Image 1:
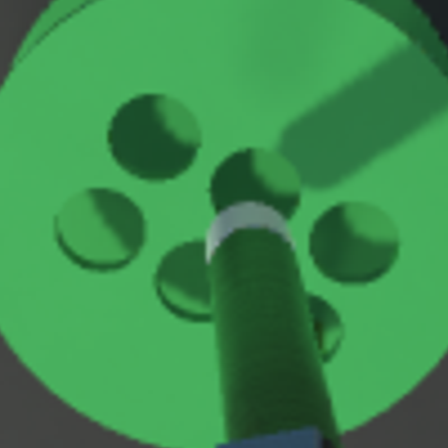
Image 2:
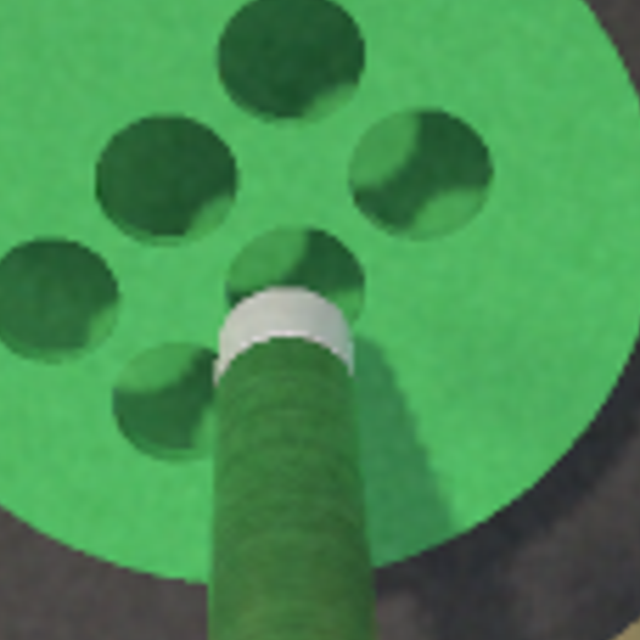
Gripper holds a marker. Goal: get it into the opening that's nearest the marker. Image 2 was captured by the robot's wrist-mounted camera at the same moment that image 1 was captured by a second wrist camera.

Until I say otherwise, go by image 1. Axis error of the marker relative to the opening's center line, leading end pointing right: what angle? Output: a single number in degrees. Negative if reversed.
-4.5
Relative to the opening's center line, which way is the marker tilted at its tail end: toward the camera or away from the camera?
toward
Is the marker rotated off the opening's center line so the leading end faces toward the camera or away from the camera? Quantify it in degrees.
3.6° away
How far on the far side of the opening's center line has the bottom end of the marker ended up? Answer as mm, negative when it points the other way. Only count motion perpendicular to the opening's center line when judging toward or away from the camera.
1
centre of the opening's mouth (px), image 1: [255, 191]
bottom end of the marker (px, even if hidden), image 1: [248, 241]
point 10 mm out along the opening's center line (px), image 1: [254, 210]
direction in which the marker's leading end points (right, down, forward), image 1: [-0.07, -0.26, 0.96]
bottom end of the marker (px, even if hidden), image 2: [285, 342]
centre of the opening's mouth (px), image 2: [295, 290]
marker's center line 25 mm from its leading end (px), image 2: [287, 440]
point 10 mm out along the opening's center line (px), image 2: [293, 315]
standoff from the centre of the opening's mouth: 23 mm
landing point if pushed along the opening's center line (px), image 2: [289, 283]
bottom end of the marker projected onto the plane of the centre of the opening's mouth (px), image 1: [251, 196]
